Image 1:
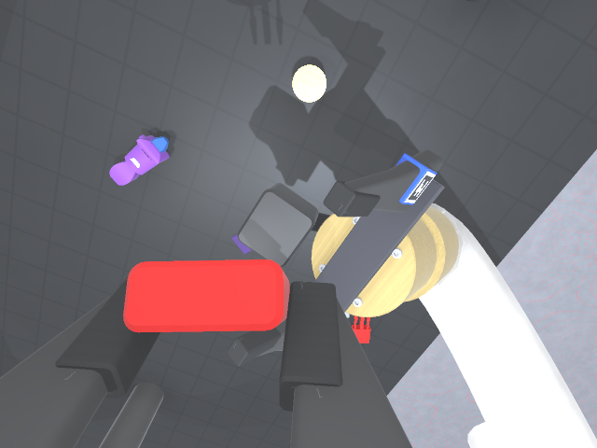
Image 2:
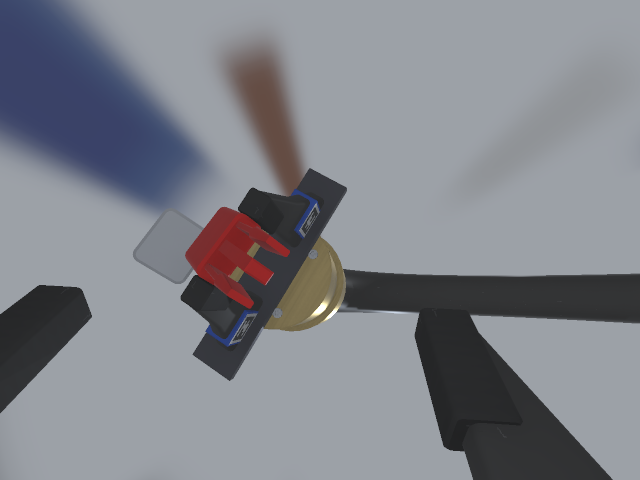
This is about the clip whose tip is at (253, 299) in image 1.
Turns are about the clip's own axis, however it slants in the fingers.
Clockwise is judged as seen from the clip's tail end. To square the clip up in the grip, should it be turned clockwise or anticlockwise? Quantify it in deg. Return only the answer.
Clockwise, 4 degrees

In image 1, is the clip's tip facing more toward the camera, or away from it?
Away
